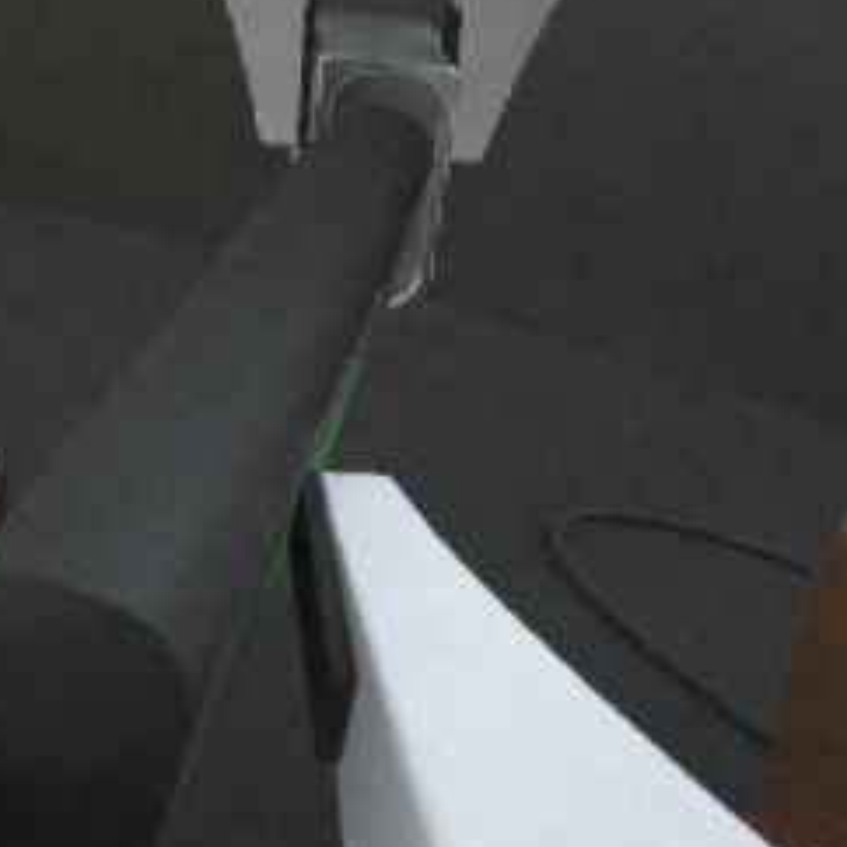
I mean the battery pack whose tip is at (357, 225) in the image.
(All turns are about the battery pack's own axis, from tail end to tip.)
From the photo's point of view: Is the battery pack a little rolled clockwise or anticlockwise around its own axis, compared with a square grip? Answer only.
Clockwise

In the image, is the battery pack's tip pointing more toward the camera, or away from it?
Away

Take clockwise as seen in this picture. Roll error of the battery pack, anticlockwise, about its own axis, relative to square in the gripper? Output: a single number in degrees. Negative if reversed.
-8
